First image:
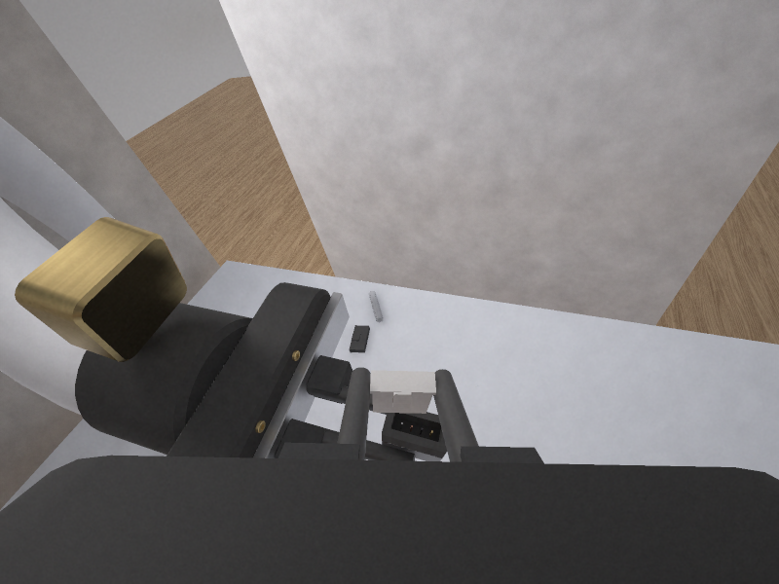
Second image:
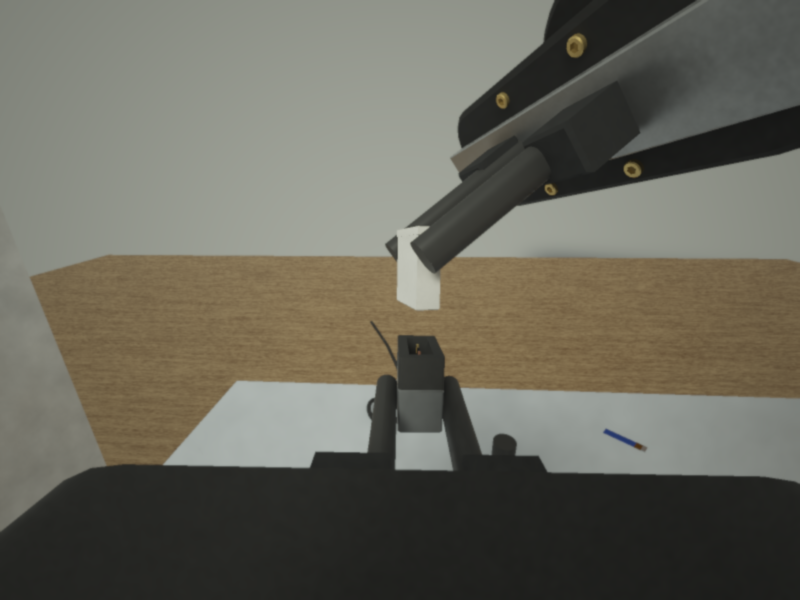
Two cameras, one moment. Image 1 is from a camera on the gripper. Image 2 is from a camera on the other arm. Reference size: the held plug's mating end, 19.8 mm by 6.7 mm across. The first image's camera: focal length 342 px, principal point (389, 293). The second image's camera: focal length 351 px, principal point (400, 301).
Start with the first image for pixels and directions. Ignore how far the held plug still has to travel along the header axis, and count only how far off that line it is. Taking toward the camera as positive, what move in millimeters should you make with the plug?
1.9 mm
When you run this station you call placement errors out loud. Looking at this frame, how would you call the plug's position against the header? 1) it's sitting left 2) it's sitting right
1
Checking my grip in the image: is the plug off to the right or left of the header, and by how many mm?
Left, 8.6 mm
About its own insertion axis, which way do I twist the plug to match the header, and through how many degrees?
Clockwise, through 14 degrees.
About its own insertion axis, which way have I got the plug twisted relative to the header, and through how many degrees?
Counterclockwise, through 14 degrees.
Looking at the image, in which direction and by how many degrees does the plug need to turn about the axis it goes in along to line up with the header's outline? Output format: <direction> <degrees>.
clockwise 14
